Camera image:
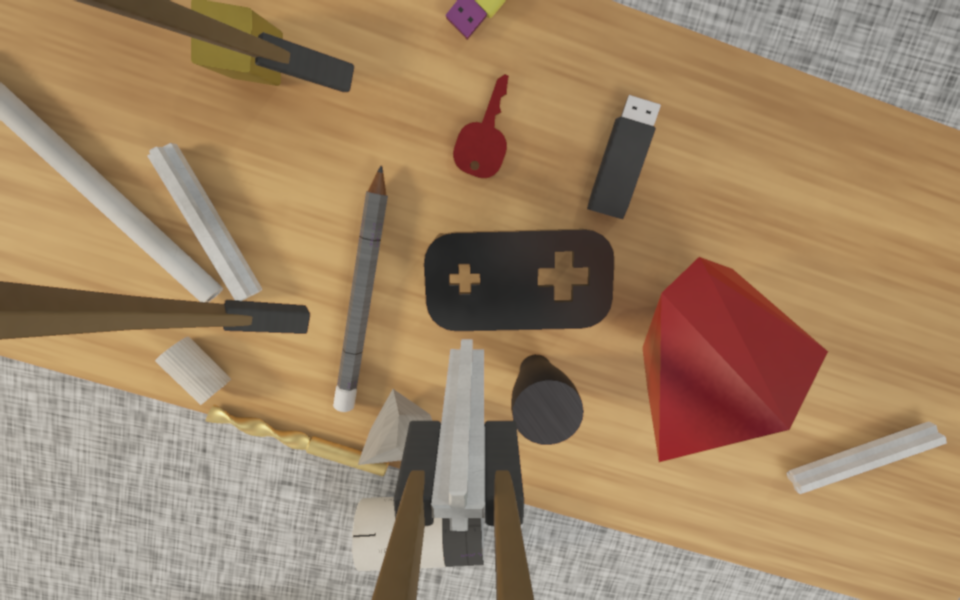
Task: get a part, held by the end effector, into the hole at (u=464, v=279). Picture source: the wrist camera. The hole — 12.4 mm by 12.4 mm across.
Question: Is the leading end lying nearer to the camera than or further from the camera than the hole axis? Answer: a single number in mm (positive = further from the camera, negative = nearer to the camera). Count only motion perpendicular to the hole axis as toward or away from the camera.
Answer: 20.4
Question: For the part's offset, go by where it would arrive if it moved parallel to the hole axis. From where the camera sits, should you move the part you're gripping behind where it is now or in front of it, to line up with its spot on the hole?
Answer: In front
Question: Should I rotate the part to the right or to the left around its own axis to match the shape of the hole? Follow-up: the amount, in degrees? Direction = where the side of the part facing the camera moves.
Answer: 1° left
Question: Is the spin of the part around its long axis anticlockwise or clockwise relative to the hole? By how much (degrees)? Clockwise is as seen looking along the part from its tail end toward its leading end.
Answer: 1° clockwise
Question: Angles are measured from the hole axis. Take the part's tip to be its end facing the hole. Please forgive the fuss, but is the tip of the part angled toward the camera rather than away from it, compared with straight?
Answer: Yes
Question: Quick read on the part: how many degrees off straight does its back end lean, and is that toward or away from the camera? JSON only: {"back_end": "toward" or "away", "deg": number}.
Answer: {"back_end": "away", "deg": 9}
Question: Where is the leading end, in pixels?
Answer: (467, 353)
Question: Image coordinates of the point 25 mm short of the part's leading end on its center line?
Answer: (464, 393)
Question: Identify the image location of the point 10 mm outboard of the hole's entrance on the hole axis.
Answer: (463, 284)
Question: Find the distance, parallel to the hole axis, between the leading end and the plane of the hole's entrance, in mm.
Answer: Hard to tell from nearly end-on: probably 25 to 46 mm. A look from the side would settle it.
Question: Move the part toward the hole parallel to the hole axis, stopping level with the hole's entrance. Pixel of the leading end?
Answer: (469, 327)
